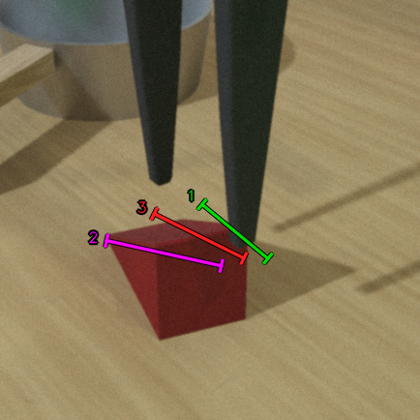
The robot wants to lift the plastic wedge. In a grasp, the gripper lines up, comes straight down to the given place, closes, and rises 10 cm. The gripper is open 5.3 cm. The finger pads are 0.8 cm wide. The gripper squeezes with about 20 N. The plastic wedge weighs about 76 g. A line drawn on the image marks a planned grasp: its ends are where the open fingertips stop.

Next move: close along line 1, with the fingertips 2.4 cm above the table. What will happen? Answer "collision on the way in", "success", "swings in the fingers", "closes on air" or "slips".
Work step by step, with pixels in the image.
Open fingertips: (202, 204) and (267, 258)
Way in: clear.
Between the pads: nothing. They close 0.2 cm to the side of it.
Answer: closes on air
